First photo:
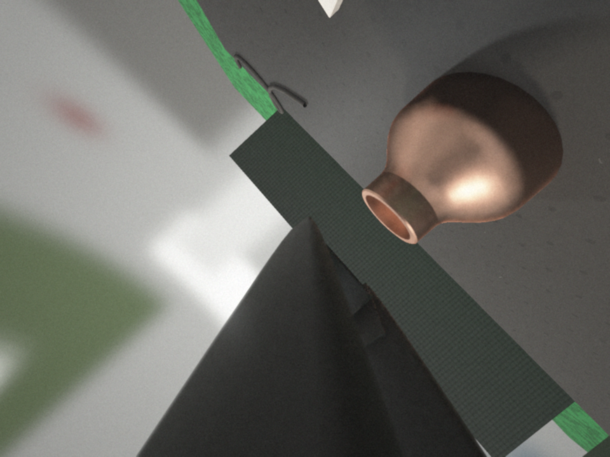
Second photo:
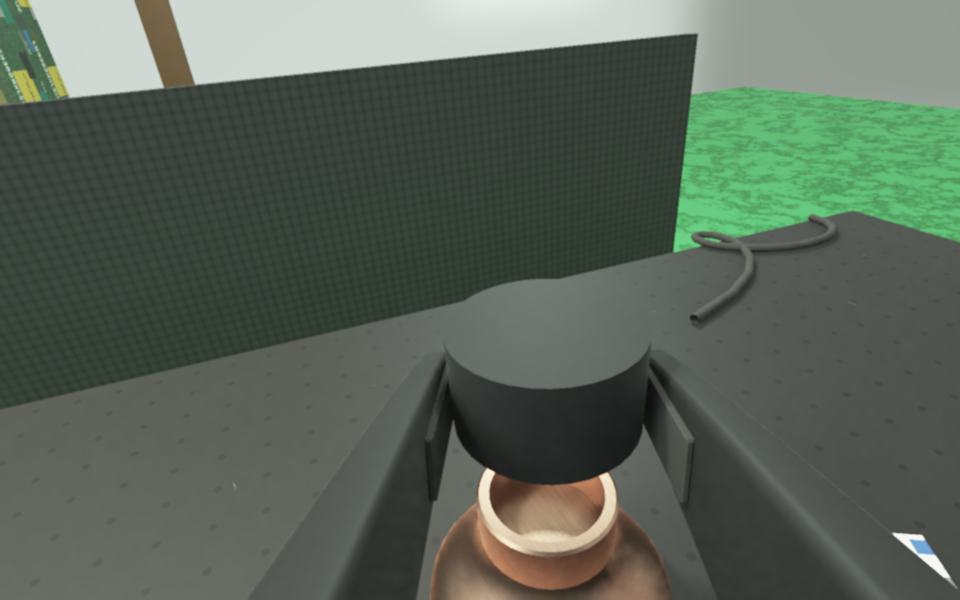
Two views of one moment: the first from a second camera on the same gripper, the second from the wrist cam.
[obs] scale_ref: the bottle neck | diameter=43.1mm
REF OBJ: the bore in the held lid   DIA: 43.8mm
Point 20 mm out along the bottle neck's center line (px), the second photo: [545, 442]
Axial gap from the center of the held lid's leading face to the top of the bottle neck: 37 mm
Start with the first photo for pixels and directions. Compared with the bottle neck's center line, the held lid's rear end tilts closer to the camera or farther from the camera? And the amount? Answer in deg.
0°
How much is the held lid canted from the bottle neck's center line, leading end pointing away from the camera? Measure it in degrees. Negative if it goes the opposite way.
0
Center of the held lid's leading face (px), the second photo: [546, 412]
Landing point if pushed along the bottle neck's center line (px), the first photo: [392, 219]
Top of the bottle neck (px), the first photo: [386, 217]
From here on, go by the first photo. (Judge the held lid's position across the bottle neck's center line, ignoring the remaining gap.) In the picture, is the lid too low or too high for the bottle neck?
It's too low in the picture.
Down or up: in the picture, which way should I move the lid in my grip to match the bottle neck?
up
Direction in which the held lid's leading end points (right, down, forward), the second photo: [0.07, 0.88, 0.48]
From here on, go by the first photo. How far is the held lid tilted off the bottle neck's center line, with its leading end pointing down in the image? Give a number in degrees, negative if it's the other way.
0
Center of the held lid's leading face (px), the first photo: [342, 263]
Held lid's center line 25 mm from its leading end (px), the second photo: [544, 330]
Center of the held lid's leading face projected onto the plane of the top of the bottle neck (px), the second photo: [548, 510]
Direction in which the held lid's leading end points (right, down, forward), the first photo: [0.74, -0.67, -0.05]
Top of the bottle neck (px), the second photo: [546, 490]
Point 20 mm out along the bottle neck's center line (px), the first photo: [361, 240]
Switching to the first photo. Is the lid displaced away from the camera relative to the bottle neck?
No
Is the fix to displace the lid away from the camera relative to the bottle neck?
Yes
